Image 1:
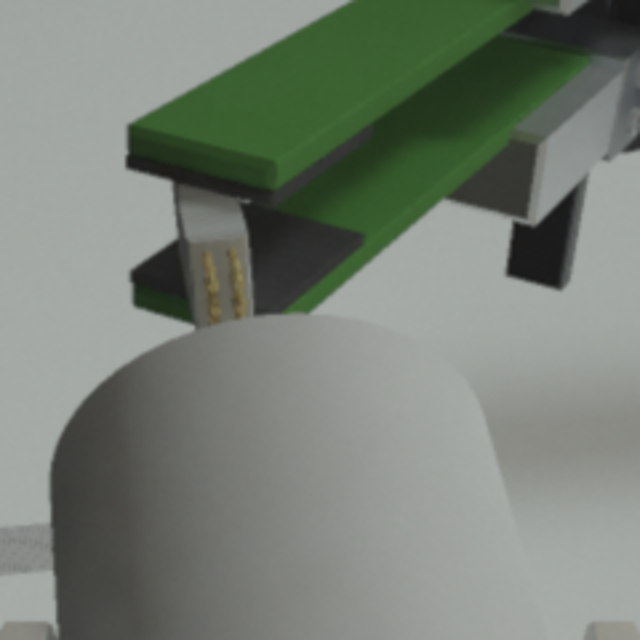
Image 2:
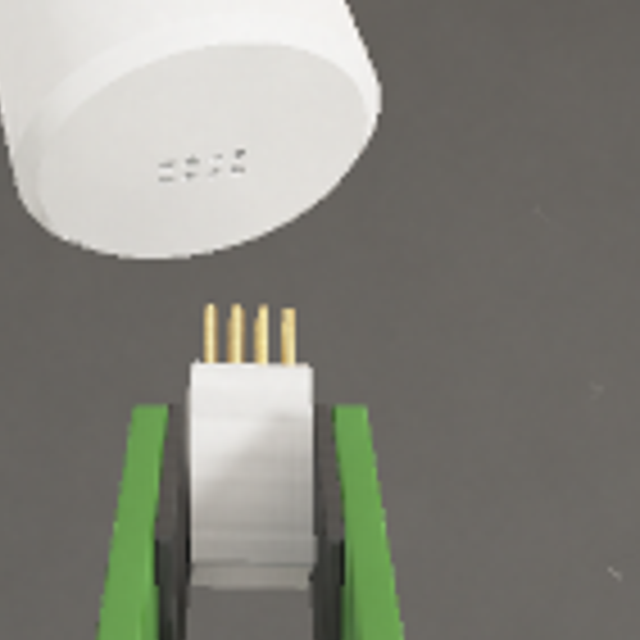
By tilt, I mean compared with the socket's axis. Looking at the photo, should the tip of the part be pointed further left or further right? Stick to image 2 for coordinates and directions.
It should be pointed further left.
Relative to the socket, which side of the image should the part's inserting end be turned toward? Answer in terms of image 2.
Left
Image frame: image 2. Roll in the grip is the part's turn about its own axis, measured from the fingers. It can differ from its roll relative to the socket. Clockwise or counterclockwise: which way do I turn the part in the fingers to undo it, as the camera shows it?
counterclockwise
